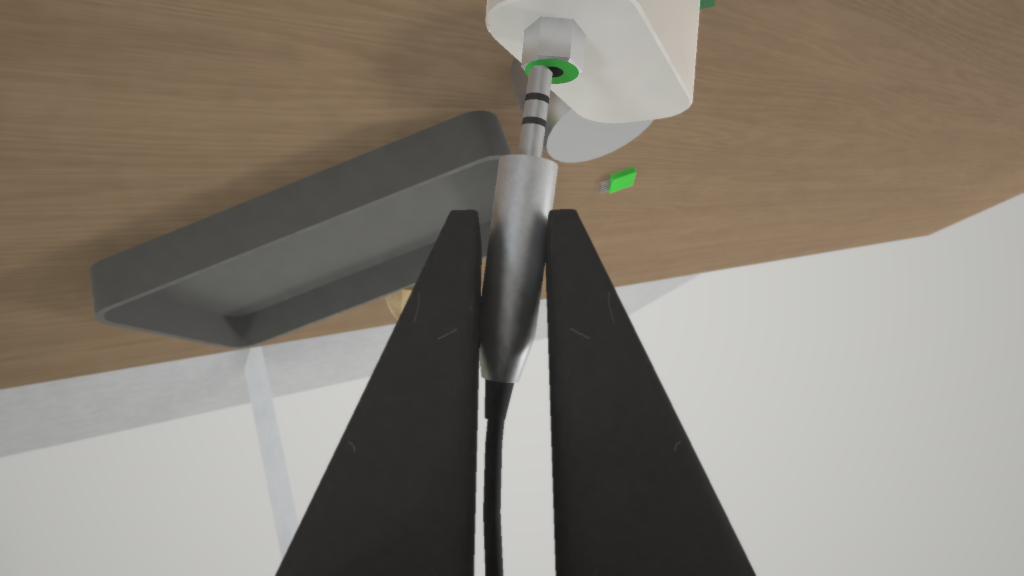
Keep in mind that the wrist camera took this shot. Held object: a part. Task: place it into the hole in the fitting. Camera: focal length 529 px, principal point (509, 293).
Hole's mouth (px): (551, 71)
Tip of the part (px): (541, 68)
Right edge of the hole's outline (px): (563, 72)
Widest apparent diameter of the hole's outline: 24 px
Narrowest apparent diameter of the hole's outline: 11 px
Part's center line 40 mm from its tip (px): (505, 336)
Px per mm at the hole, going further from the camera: 3.0
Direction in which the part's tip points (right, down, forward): [0.13, -0.99, -0.01]
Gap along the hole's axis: 1 mm
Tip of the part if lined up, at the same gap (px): (551, 79)
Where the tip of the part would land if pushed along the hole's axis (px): (541, 61)
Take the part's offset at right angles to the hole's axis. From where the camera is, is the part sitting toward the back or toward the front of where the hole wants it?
front
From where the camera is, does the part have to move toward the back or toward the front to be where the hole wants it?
back
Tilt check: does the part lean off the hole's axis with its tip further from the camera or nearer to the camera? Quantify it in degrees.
Nearer, 2°
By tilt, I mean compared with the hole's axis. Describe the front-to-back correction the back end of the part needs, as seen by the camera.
Leaning toward the camera
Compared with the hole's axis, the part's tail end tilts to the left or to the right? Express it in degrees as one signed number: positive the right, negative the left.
-3
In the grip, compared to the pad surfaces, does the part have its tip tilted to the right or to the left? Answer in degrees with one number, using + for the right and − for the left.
8
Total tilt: 4°
